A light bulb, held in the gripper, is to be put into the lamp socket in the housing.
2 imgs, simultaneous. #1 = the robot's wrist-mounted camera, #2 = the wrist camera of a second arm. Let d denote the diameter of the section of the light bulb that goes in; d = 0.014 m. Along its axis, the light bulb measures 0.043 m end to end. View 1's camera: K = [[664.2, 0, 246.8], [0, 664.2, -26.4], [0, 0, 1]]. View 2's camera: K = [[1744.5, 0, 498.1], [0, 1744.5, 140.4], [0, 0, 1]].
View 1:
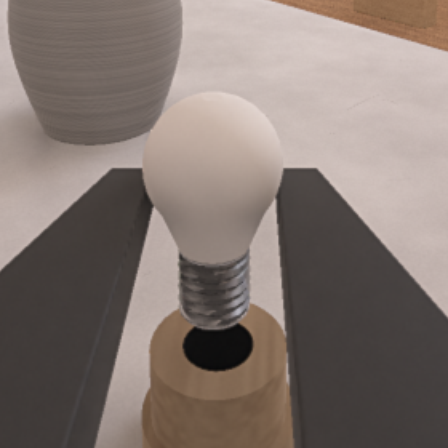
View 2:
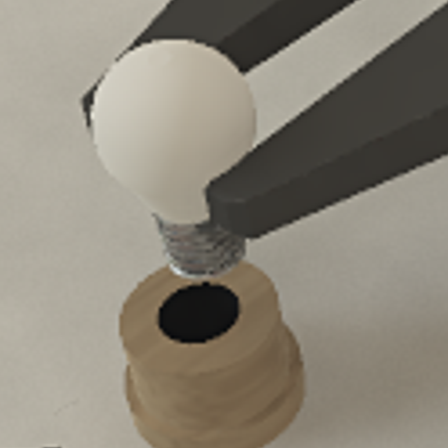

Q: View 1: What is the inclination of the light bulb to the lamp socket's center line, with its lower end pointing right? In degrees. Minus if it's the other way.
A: 0
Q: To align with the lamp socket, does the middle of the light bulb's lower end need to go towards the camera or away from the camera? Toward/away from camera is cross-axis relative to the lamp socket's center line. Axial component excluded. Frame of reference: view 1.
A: Away
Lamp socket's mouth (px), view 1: (218, 343)
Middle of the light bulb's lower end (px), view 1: (214, 306)
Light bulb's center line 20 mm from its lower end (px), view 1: (213, 212)
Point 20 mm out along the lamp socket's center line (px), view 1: (217, 255)
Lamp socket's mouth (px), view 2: (198, 312)
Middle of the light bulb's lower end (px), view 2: (206, 252)
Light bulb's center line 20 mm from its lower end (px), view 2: (185, 167)
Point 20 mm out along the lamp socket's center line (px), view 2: (178, 230)
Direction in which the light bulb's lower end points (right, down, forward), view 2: [0.06, 0.74, 0.67]
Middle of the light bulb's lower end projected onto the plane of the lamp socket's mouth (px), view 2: (217, 300)
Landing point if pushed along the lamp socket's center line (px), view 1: (215, 359)
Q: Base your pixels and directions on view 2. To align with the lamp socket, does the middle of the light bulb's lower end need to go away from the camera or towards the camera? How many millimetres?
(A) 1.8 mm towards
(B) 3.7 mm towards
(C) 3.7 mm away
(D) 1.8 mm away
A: A
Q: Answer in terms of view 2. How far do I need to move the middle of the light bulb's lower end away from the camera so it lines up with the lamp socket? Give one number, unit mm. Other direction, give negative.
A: -1.8
